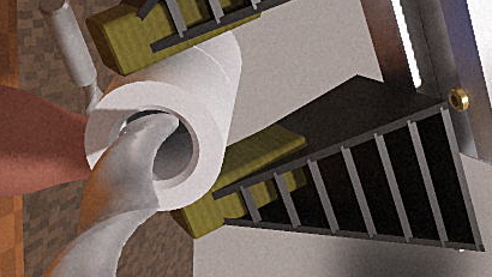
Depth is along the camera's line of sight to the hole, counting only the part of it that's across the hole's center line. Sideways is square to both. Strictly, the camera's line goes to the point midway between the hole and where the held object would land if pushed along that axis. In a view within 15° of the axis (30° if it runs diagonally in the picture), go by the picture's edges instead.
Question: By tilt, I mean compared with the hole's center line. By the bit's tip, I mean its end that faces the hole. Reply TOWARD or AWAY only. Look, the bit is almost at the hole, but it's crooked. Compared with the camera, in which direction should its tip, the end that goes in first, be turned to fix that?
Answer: AWAY

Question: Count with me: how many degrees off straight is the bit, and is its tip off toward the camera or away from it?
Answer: 7 degrees, toward the camera.

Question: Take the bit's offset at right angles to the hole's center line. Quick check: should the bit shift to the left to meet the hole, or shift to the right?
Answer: It should shift to the right.

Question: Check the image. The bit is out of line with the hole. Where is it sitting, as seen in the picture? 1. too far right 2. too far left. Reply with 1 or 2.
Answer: 2

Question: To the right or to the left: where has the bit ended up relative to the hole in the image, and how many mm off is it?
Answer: To the left, 2 mm

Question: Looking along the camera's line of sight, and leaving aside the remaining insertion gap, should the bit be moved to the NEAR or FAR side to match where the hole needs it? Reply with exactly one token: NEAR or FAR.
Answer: FAR
